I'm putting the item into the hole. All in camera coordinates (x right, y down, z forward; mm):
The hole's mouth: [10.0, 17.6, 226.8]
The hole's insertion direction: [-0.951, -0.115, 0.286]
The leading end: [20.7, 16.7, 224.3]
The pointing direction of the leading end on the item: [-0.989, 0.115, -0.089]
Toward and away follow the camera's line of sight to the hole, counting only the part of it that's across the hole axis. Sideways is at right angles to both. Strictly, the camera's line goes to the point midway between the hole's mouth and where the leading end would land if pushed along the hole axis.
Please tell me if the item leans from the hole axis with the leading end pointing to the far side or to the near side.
near side

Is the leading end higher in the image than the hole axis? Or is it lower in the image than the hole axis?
higher

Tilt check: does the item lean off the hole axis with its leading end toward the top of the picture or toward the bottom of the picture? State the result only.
down
